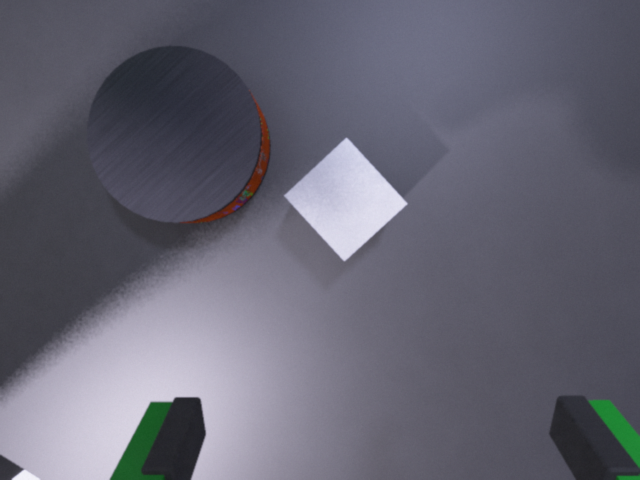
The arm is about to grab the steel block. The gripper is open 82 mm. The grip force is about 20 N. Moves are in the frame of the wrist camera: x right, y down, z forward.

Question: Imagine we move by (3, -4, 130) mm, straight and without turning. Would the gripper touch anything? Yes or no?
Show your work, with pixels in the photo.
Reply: Path of the gripper's tip: (376, 415) to (351, 310)
Height above the table: 145 mm to 15 mm
Nothing is in the way.
Answer: No
